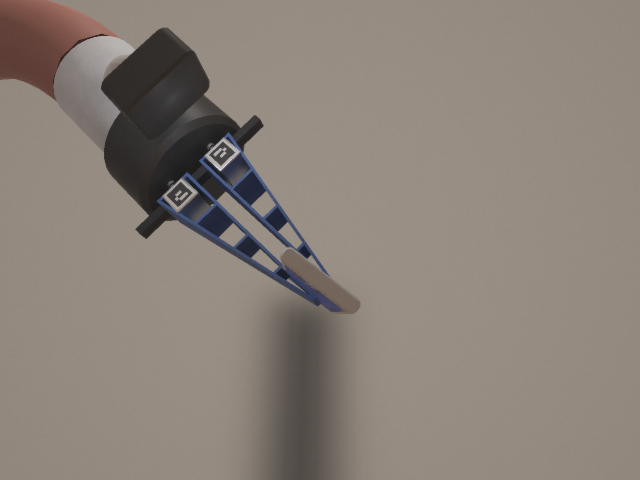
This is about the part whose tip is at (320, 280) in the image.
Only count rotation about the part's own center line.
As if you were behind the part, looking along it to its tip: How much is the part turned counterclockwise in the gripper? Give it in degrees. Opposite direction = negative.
-7
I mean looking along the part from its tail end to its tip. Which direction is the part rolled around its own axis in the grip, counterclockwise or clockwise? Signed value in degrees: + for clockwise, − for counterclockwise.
7
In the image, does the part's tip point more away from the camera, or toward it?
Toward
